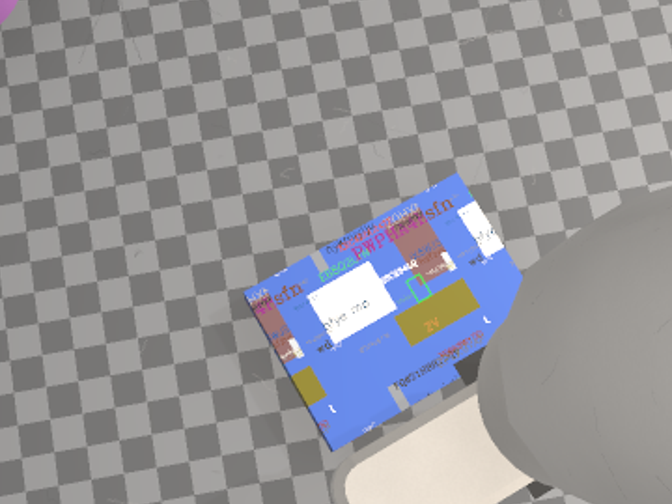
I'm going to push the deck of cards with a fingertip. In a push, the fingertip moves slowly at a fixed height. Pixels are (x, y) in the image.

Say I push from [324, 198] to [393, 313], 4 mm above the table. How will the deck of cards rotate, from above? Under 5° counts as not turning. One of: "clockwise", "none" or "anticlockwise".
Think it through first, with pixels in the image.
In the image, it goes mostly down.
The center of mass is at [394, 311].
The push's line passes through the center of mass.
Pushing down, through the center of mass, slides it with almost no turn.
Answer: none
